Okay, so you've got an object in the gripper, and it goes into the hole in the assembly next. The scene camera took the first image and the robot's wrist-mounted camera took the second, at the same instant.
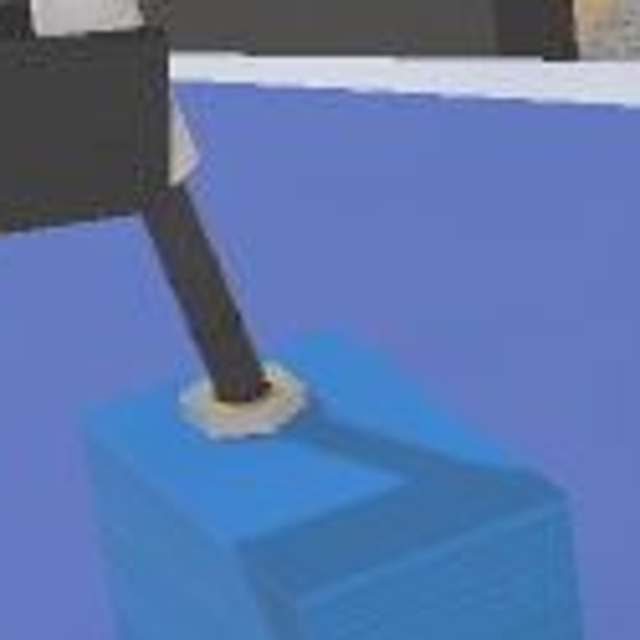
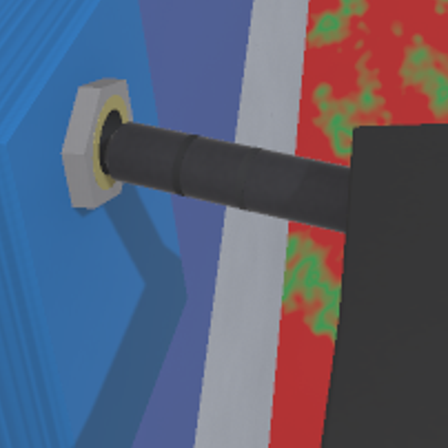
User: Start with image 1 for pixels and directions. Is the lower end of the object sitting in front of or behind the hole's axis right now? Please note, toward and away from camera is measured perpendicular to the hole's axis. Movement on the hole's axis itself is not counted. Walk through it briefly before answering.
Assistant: Image 1: tip at (242, 388), hole at (241, 390)
Image 2: tip at (117, 149), hole at (111, 141)
Let g be the gap along the axis, d the offset away from image 1's camera, and s the offset to the right in image 1
s ≈ 0.1 mm
In image 1 it looks 0.2 mm out along the axis: 0.9 g + 0.44 d = 0.2
In image 2 it looks 0.8 mm across the axis (down is positive): -0.95 d - 0.32 s = 0.8
Solving: g = 0.7 mm, d = -0.9 mm
So: In front

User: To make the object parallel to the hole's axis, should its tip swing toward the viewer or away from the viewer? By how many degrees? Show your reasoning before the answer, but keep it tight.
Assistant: If it were straight, the object would be seen about 64° from end-on
It's seen about 61° from end-on
Its rear end leans 64 - 61 = 3° toward the viewer, so its tip points away from the viewer
So: 3 degrees toward

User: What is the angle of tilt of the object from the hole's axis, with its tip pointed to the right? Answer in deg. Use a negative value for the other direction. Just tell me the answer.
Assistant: +12
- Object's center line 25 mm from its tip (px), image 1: (166, 208)
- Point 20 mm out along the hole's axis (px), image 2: (287, 152)
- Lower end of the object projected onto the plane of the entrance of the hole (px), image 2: (111, 149)
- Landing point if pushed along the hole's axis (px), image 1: (243, 393)

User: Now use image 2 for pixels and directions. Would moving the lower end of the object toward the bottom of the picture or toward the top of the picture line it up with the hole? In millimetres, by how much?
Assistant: 0.8 mm up

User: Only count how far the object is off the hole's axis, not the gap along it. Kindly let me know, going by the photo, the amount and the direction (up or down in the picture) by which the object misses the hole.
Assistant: Down, 0.8 mm
